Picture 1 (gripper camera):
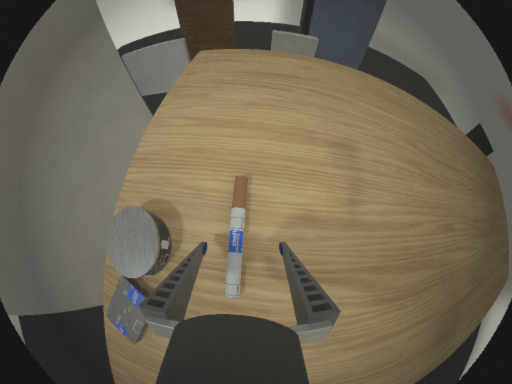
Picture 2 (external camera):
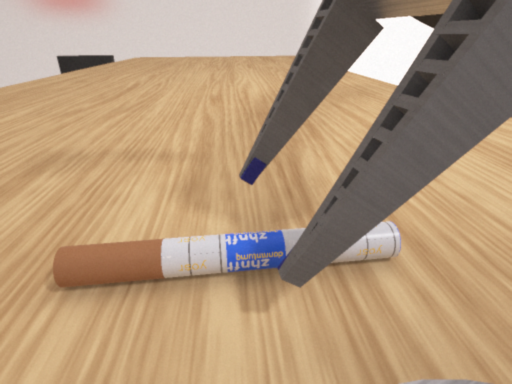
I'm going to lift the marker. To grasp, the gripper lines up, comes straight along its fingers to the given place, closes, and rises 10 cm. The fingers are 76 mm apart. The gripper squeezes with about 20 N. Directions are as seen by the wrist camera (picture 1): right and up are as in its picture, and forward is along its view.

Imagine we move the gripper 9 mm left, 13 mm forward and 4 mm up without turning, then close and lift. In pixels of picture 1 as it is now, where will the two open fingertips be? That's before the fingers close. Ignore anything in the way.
(202, 237) and (269, 238)

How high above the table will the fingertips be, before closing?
9 mm

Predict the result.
It's held firmly, and lifts cleanly.
